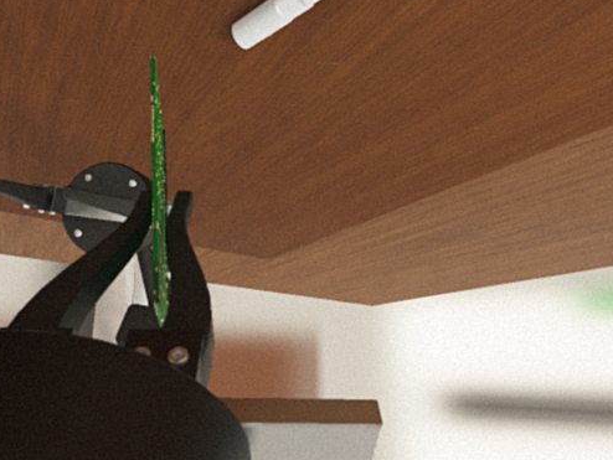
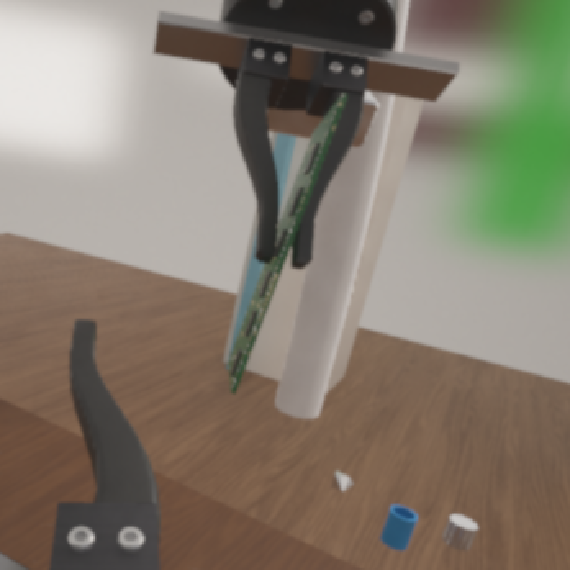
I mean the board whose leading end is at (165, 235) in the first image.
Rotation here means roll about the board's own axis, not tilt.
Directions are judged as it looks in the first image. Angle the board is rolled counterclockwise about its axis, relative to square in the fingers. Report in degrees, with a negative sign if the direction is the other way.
8

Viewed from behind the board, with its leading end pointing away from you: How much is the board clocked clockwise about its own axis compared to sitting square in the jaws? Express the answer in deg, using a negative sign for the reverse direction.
-8

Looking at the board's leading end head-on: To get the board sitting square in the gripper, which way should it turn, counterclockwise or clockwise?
counterclockwise
